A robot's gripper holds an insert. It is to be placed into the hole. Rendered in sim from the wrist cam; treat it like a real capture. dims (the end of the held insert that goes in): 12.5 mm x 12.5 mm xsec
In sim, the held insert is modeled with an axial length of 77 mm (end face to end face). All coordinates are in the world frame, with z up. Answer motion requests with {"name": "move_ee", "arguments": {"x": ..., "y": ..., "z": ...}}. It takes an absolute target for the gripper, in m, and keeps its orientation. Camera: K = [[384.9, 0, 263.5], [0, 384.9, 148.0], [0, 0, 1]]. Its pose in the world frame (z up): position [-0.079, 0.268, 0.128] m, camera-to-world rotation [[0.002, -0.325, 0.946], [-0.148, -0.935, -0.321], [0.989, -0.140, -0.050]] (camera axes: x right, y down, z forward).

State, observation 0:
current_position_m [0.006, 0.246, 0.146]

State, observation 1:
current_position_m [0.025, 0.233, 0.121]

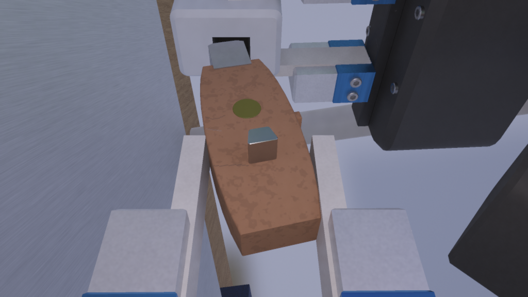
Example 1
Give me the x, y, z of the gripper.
[0.025, 0.233, 0.121]
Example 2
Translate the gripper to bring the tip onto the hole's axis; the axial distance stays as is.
{"name": "move_ee", "arguments": {"x": 0.028, "y": 0.227, "z": 0.122}}
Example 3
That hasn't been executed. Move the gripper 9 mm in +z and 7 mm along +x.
{"name": "move_ee", "arguments": {"x": 0.032, "y": 0.233, "z": 0.130}}
